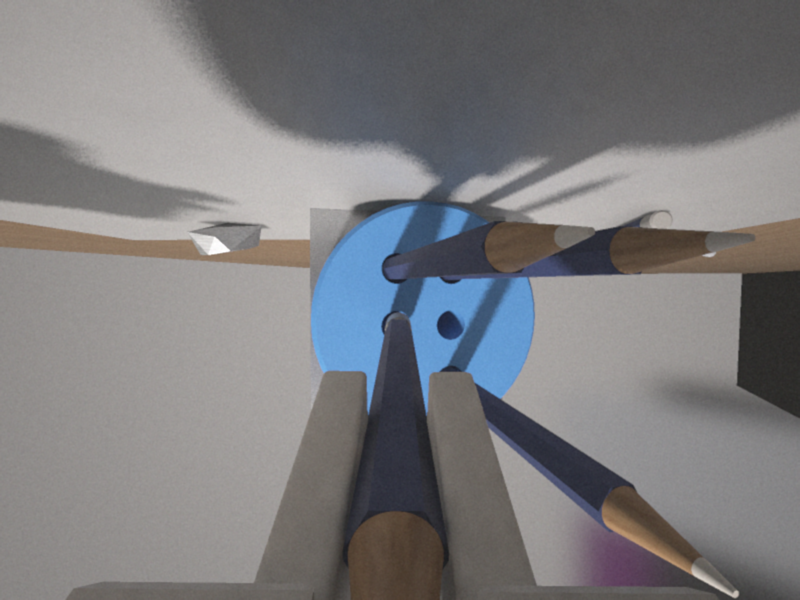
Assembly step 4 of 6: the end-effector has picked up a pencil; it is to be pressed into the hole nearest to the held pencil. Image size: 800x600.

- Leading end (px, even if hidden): (398, 324)
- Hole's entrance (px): (396, 326)
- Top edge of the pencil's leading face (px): (398, 314)
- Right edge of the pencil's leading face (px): (408, 324)
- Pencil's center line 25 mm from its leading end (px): (398, 337)
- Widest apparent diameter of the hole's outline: 31 px
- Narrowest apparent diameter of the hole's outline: 30 px
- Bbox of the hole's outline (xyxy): [381, 310, 411, 341]
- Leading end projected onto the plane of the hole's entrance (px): (396, 323)
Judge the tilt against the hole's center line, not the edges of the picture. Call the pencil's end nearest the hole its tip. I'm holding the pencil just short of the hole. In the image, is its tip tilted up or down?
Up
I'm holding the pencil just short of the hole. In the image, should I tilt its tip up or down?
Down
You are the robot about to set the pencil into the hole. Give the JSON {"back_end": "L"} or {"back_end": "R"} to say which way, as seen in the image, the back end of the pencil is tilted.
{"back_end": "L"}
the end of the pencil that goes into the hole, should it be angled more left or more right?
left
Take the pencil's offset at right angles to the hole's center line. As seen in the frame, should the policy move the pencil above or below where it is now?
Below
